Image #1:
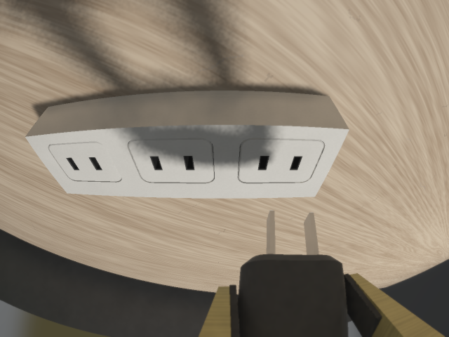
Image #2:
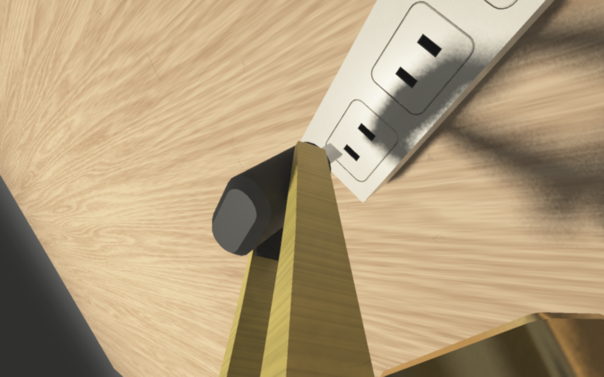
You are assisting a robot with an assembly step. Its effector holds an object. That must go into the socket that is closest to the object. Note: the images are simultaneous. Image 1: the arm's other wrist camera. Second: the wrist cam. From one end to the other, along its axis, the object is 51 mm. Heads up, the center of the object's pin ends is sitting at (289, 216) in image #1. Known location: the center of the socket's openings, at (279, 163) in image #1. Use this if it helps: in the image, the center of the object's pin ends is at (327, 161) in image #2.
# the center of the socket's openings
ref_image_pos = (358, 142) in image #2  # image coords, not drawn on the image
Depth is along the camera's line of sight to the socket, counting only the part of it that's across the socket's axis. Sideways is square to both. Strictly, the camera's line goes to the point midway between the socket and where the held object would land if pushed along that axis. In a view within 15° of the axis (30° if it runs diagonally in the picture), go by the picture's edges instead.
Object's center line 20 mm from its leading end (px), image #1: (292, 276)
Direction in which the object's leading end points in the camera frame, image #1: [0.10, -0.73, 0.68]
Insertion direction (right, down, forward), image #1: [0.00, -0.76, 0.64]
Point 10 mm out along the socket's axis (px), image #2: (345, 150)
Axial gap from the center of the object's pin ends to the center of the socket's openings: 22.1 mm
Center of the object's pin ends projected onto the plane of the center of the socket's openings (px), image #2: (358, 142)
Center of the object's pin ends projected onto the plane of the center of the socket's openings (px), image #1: (279, 163)
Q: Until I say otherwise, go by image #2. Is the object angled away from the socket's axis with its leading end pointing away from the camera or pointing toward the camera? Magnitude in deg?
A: 6.3° away
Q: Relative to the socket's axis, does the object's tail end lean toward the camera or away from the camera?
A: Toward
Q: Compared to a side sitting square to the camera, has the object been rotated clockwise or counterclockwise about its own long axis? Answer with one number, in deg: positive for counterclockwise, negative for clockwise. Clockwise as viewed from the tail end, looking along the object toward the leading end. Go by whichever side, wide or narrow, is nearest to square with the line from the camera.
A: 17.7
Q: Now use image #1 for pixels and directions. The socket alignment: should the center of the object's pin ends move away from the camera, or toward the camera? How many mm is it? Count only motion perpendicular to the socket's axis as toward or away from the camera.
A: 0.2 mm toward
